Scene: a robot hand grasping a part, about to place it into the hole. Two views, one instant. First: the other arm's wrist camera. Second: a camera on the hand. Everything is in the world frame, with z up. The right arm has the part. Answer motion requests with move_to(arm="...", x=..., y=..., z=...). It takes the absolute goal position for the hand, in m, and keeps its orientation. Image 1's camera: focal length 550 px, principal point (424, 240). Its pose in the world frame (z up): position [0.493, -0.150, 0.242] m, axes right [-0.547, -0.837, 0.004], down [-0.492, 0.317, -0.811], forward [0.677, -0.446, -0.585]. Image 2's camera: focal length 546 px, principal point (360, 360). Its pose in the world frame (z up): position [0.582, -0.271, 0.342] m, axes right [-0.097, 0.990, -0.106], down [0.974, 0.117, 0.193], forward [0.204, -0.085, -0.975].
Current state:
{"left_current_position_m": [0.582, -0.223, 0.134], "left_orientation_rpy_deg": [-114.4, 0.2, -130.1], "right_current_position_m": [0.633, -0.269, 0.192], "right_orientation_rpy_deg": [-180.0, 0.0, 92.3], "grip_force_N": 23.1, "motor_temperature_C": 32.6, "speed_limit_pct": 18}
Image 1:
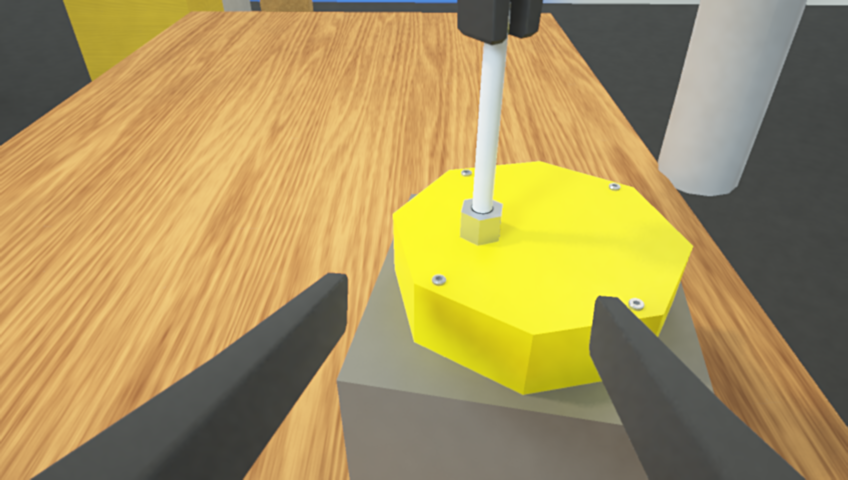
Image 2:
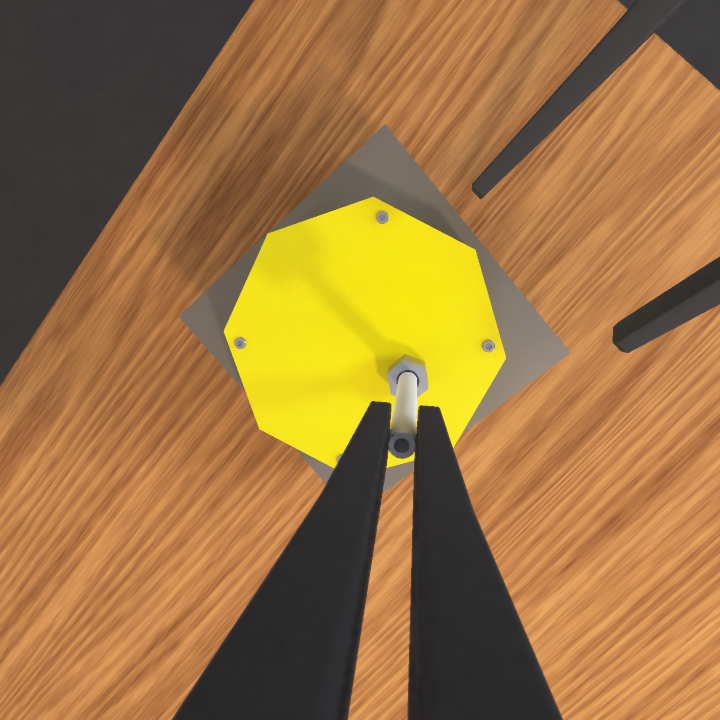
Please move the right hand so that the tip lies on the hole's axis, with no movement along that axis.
move_to(arm="right", x=0.633, y=-0.269, z=0.192)
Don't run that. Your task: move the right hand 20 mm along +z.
move_to(arm="right", x=0.633, y=-0.269, z=0.212)
